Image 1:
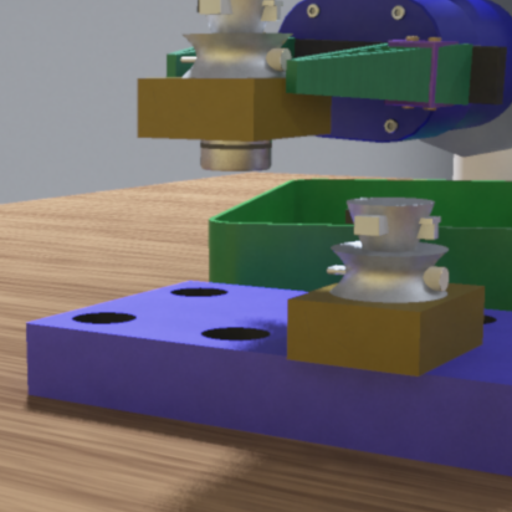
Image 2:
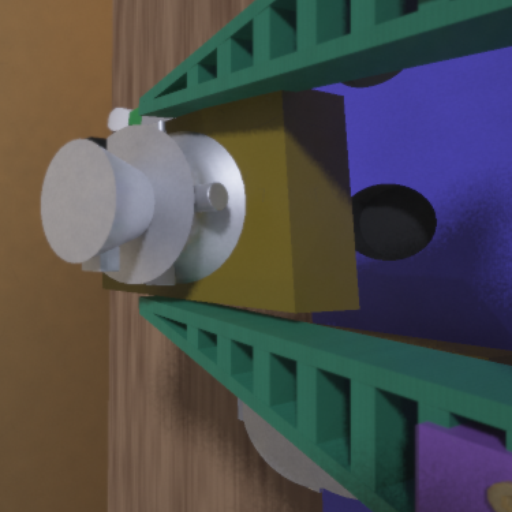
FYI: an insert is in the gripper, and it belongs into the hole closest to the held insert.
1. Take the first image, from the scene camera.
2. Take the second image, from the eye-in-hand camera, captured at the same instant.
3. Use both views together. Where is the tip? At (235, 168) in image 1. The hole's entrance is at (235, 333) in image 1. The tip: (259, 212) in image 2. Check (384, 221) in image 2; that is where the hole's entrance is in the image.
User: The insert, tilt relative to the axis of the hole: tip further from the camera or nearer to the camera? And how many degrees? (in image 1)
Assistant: Further, 0.4°
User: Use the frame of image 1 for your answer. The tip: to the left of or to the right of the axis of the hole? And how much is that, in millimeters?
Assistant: Right, 0.1 mm
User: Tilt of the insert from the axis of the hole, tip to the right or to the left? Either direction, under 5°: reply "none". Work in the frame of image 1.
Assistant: none
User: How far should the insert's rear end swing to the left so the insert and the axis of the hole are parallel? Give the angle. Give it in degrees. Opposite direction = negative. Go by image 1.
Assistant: 0.5
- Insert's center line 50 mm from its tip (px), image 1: (237, 6)
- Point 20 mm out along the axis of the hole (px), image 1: (235, 272)
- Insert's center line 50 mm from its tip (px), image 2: (94, 202)
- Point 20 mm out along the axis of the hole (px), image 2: (341, 218)
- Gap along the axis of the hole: 53.0 mm
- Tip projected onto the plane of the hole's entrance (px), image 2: (384, 221)
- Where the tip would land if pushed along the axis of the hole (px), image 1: (235, 333)
